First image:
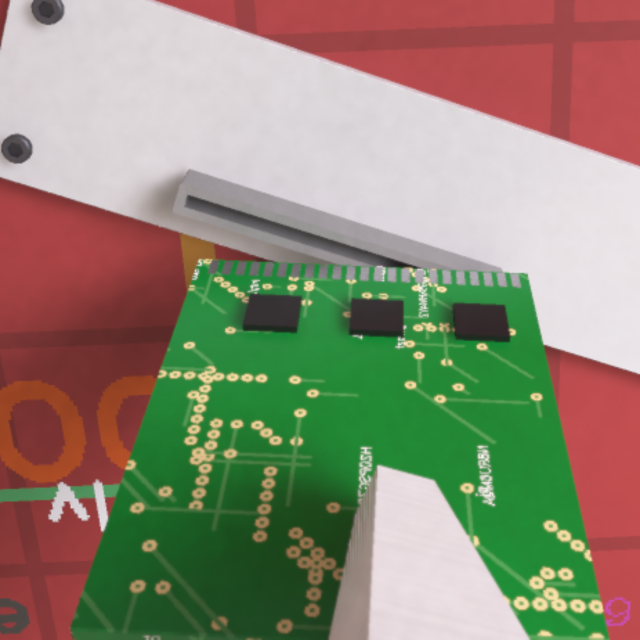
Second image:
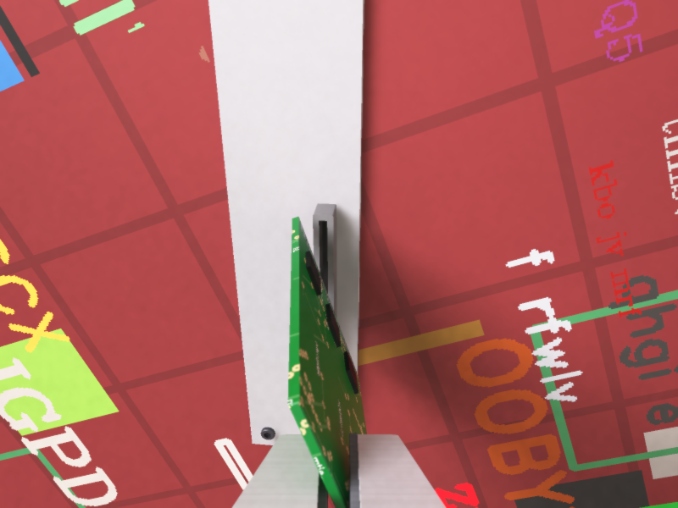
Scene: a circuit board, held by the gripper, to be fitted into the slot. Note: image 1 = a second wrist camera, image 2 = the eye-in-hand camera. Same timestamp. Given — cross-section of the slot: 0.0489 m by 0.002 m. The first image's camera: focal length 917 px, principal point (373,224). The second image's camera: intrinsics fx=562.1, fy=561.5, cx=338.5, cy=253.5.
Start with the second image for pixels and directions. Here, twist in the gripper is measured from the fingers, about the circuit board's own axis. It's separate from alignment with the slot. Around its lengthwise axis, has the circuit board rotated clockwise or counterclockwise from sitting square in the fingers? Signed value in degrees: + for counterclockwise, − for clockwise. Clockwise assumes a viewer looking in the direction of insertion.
+17
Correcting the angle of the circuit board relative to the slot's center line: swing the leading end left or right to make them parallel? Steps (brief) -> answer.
Leading end at (327,303)
50 mm back along its center line: (342,459)
If it were straight, that would be at (290,461)
The difference has a component of 49.2 px right
At about 5.97 px/mm, that's 49.2 / 5.97 = 8.2 mm
Its back end leans asin(8.2 / 50) = 9° that way, so its leading end points left
So: right
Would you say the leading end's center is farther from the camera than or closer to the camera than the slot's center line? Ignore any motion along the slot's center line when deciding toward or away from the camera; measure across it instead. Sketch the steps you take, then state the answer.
The second image: leading end at (327,303), slot at (324,309)
The first image: leading end at (363,269), slot at (344,250)
Let g be the gap along the axis, d the offset away from the second image's camera, and s the offset to the right in the second image
s ≈ 0.5 mm
In the second image it looks -1.6 mm out along the axis: 0.55 g + 0.83 d = -1.6
In the first image it looks 2.9 mm out along the axis: 0.38 g - 0.46 d + 0.81 s = 2.9
Solving: g = 2.3 mm, d = -3.5 mm
So: closer
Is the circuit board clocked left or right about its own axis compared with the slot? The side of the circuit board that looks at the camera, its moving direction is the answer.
left
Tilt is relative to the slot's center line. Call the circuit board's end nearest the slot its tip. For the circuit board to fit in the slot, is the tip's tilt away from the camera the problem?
Yes
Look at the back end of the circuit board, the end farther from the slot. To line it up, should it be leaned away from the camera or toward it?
Away
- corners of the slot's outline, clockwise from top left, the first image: (188,194), (497,291), (492,303), (184,207)
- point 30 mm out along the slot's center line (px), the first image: (342,345)
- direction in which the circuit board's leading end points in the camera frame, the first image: [0.02, -0.50, 0.87]
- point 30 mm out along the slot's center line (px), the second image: (305,388)
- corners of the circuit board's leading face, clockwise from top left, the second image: (292,219), (299,217), (357,374), (352,376)
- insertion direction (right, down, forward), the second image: [0.11, -0.46, 0.88]
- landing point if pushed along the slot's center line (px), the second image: (328,298)
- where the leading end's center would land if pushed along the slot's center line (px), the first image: (363,263)
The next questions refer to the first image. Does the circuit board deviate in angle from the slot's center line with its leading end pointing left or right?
right
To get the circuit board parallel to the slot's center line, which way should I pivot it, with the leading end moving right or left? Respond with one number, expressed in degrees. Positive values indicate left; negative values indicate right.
+3
